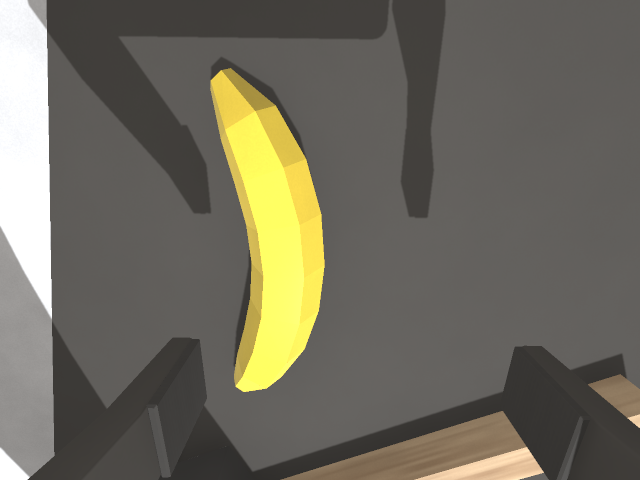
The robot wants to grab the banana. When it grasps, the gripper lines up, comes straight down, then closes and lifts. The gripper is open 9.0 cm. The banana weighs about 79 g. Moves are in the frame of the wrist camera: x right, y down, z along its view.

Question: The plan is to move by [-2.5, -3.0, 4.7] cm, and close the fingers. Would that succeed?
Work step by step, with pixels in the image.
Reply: Open fingertips: [190, 258] and [386, 262]
Their height above the table: 1.1 cm
Way in: clear.
The fingers overlap it by 1.8 cm from their tips.
Width at the pads: 3.3 cm
Once gripped, the pads press on it head-on.
Weight: about 79 g
Center of mass: [274, 262], 0.6 cm horizontally from the middle of where it's gripped
The pads can hold that.
Answer: Yes.

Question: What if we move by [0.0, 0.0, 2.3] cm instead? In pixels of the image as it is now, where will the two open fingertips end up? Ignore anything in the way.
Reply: [227, 342] and [467, 348]

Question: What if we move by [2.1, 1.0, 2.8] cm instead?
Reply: [284, 363] and [514, 368]
